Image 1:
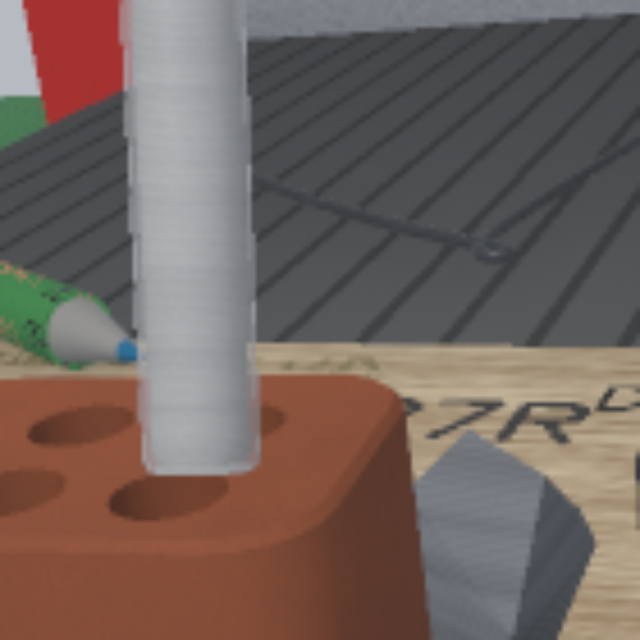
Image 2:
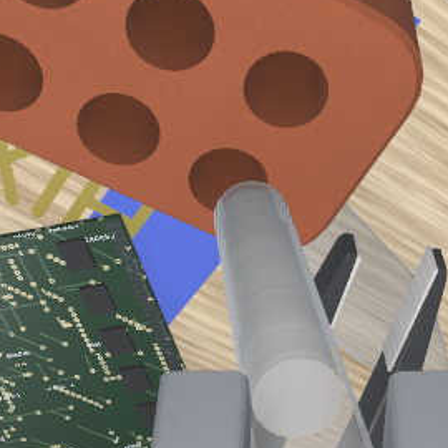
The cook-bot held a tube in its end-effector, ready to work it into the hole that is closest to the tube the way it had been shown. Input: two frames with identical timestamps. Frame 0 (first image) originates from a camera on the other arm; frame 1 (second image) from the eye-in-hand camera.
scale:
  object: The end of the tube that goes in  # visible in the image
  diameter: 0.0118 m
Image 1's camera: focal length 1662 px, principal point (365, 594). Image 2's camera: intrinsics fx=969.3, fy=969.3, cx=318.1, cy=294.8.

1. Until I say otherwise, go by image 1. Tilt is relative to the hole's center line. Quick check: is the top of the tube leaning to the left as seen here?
No.
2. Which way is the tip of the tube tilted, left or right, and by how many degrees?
Left, 8 degrees
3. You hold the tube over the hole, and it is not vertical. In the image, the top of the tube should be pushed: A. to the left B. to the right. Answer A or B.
A
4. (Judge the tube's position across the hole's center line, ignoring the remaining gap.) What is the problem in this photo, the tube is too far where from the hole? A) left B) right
B
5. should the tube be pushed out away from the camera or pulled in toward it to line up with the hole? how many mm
pushed out away from the camera, 3 mm
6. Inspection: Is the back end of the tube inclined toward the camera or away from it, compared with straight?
The back end is inclined 14° away from the camera.
